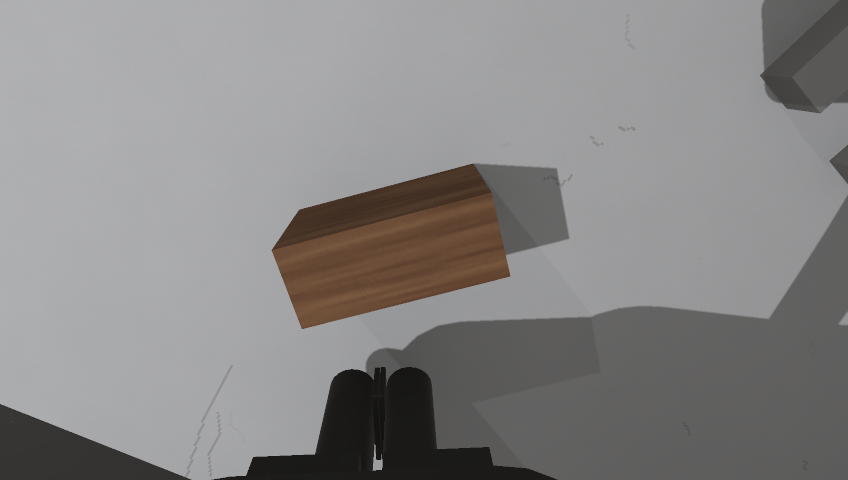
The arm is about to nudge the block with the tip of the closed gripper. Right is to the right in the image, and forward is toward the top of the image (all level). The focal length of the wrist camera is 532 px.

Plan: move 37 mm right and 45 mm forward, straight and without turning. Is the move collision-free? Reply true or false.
false

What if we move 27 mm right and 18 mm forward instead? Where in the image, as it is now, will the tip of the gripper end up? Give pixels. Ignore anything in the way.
(475, 342)

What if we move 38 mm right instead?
(508, 394)
